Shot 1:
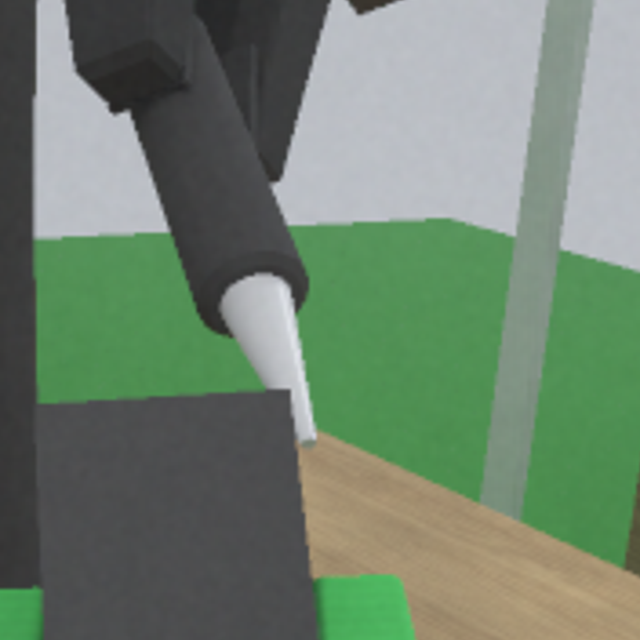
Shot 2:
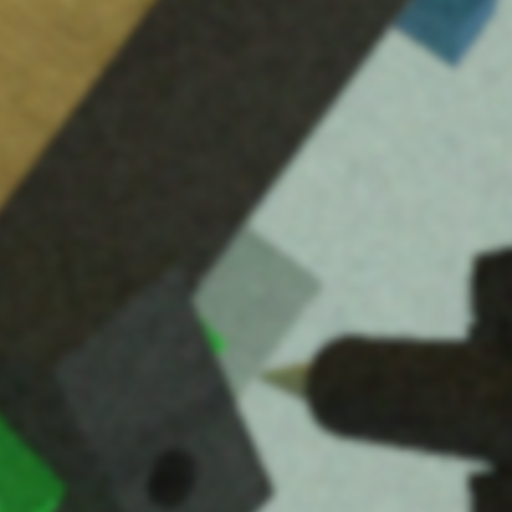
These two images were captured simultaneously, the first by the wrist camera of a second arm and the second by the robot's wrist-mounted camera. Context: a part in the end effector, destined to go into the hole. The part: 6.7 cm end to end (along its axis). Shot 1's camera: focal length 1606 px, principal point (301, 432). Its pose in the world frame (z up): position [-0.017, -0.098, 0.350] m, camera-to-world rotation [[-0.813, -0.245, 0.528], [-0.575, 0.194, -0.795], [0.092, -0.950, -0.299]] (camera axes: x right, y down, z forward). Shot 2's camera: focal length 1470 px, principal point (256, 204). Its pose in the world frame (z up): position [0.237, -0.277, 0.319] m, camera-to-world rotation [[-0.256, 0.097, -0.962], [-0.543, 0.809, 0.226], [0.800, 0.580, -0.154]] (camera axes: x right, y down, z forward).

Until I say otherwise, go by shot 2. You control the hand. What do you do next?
Swing the part's back end 4 deg down in the image and 20 deg away from the camera, pivoting on its tip. Shift the part 15.4 mm down in the image and 7.0 mm toward the camera. Then guide it straight in.
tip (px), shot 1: (309, 443)
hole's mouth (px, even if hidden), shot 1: (134, 464)
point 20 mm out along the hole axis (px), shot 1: (120, 271)
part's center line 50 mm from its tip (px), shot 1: (188, 124)
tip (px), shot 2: (264, 376)
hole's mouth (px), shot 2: (172, 478)
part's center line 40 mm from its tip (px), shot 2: (446, 397)
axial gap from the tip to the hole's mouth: 2.4 mm
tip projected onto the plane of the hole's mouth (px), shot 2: (250, 372)
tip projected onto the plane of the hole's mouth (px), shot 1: (312, 467)
